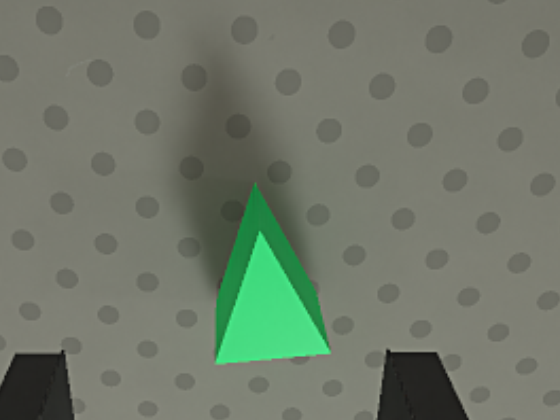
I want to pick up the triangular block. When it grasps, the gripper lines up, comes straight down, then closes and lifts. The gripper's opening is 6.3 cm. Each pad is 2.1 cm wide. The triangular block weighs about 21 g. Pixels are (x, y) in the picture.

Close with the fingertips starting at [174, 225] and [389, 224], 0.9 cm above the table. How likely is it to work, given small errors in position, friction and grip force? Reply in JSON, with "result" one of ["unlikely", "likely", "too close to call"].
{"result": "likely"}
